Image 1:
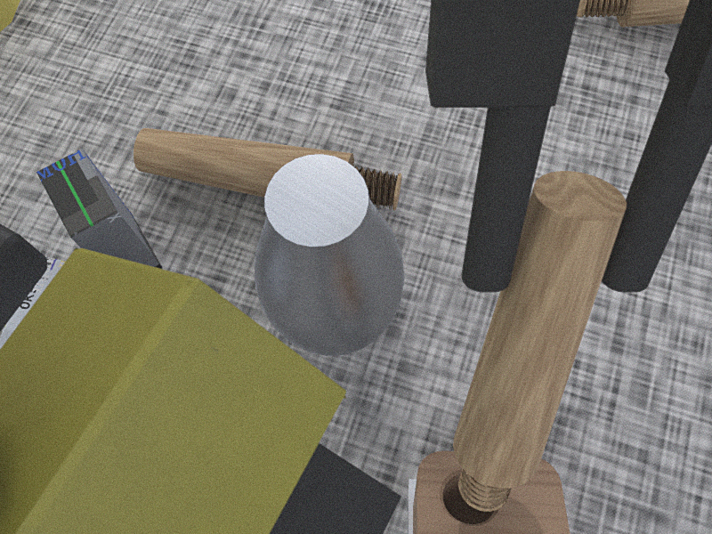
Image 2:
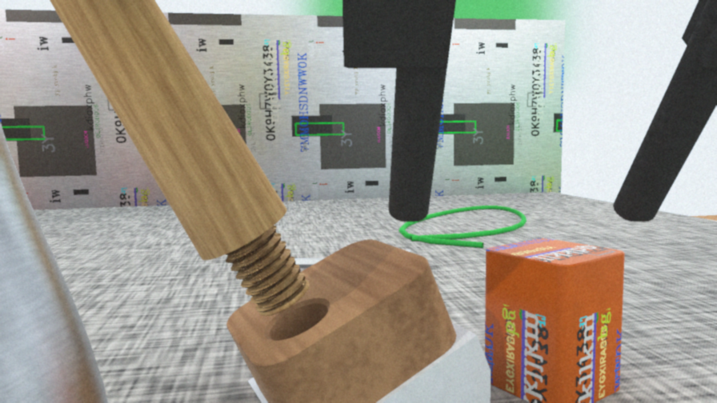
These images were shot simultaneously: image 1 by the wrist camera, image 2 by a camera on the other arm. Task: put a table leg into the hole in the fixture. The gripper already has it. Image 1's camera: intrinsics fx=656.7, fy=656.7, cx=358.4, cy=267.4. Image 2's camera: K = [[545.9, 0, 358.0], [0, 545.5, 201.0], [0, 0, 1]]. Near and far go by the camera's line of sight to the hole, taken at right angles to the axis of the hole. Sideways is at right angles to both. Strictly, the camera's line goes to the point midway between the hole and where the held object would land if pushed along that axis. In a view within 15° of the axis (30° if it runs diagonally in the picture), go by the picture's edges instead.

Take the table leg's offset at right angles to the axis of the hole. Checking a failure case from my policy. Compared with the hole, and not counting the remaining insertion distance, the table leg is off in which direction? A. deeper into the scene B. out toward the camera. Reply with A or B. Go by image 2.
A
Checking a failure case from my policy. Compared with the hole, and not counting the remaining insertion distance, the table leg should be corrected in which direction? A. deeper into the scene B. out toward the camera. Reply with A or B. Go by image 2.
B
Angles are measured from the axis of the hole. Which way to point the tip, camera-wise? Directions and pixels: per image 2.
Away from the camera.
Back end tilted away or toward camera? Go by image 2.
away
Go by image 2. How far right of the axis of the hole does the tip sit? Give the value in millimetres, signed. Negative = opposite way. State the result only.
-0.7
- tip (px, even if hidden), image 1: (483, 489)
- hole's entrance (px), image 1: (469, 496)
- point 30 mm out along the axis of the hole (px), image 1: (482, 447)
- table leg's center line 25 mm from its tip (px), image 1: (498, 441)
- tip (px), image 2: (284, 298)
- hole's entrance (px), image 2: (297, 318)
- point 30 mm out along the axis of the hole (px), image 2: (249, 219)
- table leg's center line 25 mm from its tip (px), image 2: (237, 220)
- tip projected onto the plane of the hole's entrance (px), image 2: (292, 314)
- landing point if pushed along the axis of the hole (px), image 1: (480, 496)
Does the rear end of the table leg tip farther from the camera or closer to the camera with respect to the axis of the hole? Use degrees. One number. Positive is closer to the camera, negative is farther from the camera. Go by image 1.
-5
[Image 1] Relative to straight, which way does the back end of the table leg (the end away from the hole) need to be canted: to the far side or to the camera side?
Camera side
